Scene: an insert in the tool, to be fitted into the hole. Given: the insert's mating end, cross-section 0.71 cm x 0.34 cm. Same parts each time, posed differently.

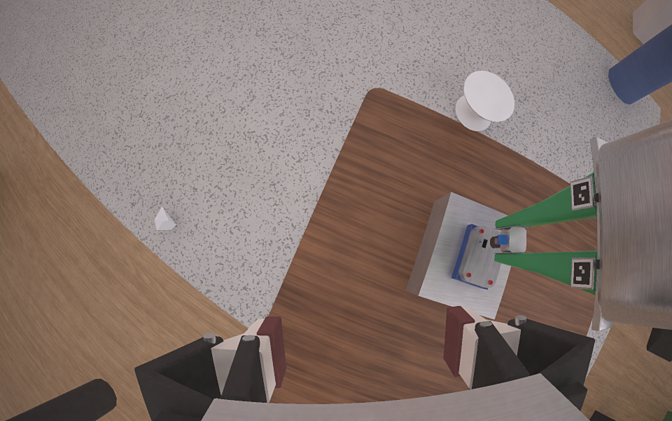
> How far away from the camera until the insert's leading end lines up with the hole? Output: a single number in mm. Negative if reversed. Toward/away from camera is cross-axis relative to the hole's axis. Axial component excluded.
-0.1
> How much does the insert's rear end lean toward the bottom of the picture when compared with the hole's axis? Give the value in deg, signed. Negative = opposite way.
0
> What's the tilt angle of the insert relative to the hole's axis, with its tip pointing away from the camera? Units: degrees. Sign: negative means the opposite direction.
0
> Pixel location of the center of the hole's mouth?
[484, 243]
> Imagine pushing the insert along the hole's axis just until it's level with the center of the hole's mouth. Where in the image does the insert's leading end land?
[484, 243]

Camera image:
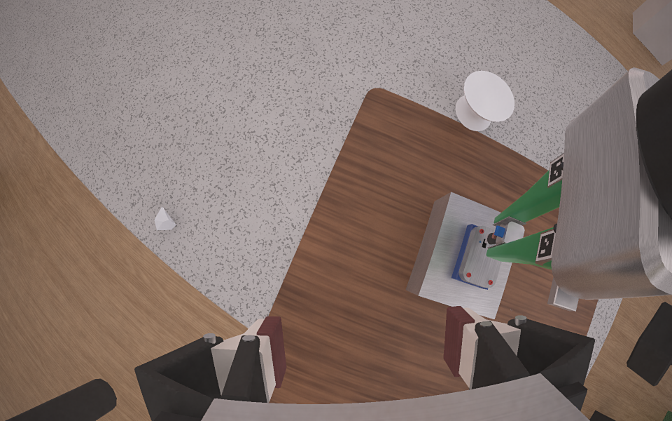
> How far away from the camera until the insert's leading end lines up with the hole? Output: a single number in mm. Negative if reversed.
0.9
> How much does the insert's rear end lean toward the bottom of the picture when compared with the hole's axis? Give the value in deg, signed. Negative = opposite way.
0
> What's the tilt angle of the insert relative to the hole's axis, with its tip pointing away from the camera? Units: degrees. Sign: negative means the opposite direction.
0
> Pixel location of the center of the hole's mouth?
[484, 243]
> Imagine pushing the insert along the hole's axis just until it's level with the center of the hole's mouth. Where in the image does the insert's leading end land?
[483, 239]

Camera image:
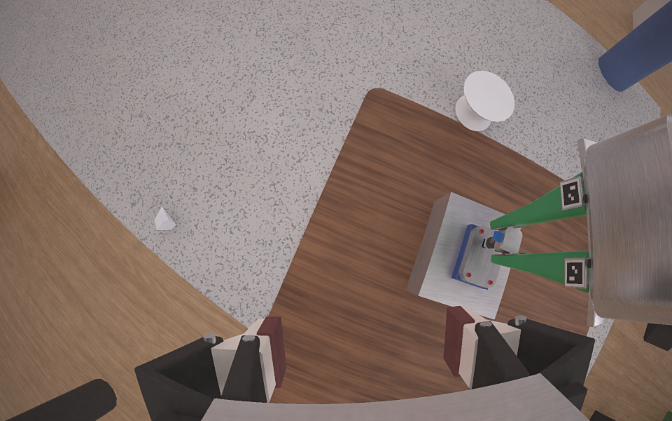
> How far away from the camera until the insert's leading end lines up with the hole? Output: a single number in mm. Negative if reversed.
0.0
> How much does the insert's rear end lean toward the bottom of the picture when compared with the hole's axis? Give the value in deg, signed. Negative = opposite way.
0
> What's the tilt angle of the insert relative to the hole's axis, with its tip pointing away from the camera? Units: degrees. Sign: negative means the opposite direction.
0
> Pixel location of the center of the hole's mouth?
[484, 243]
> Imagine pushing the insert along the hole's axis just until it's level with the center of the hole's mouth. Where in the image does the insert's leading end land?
[484, 243]
